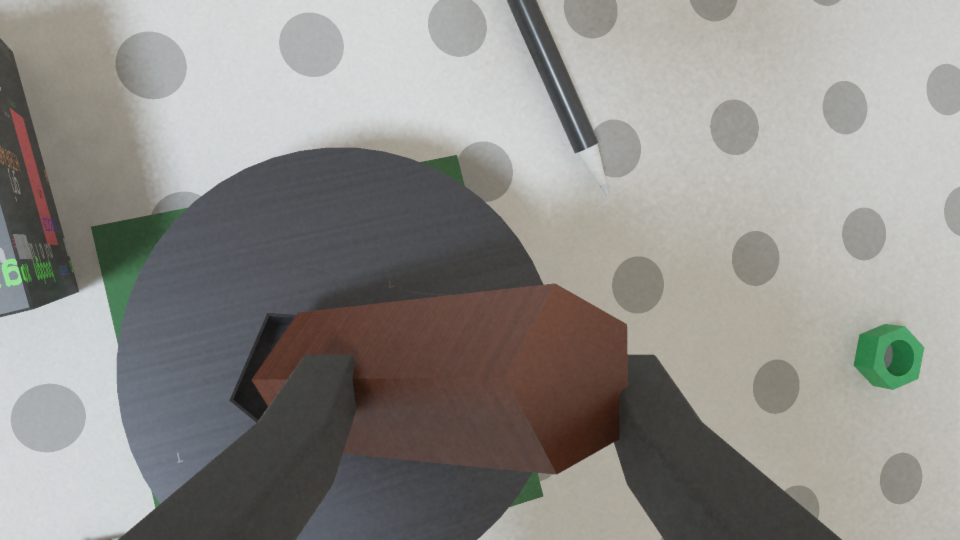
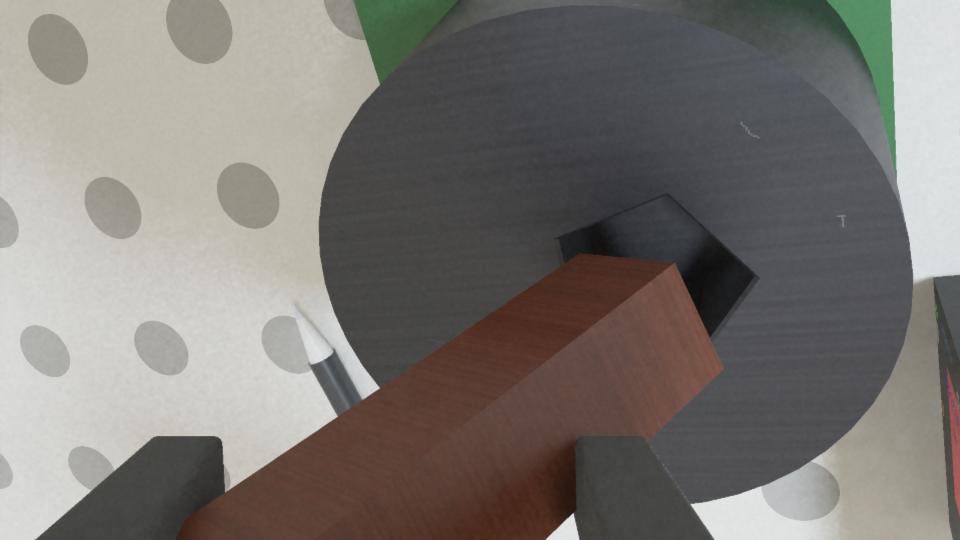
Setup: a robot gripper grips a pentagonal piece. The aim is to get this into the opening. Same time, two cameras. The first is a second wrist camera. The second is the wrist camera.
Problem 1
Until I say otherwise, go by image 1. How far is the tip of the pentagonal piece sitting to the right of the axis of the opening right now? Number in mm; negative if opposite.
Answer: 0.3
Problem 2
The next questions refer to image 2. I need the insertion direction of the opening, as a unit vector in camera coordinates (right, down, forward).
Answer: [0.26, -0.53, 0.80]
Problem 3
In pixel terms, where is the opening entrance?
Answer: (649, 285)
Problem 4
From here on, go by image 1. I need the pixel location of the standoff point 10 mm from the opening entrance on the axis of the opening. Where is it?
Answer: (313, 379)
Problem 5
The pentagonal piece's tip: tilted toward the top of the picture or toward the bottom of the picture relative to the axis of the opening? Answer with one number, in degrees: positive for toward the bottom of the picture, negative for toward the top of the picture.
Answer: 0
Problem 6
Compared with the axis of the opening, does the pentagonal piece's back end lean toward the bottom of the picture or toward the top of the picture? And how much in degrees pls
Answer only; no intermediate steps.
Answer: 0°
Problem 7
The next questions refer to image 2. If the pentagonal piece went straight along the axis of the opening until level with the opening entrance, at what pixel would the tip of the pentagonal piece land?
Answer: (647, 284)
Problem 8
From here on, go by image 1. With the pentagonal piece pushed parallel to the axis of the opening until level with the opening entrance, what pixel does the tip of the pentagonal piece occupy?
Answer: (310, 380)
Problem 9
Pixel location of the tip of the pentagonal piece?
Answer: (315, 380)
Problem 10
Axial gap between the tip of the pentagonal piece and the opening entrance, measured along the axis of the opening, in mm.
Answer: 12.5 mm
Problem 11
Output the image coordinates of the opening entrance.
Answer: (309, 380)
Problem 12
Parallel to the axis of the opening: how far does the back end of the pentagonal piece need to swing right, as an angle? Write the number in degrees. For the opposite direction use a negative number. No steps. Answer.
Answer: -26
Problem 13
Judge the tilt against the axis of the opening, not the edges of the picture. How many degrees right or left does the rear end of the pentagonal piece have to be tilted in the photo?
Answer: 26° left.
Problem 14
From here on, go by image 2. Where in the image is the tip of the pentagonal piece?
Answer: (638, 328)
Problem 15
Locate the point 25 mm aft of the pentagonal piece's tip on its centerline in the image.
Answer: (538, 409)
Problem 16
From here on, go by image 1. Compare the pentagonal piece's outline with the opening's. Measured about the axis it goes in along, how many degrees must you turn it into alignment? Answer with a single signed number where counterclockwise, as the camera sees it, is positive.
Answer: +15 degrees
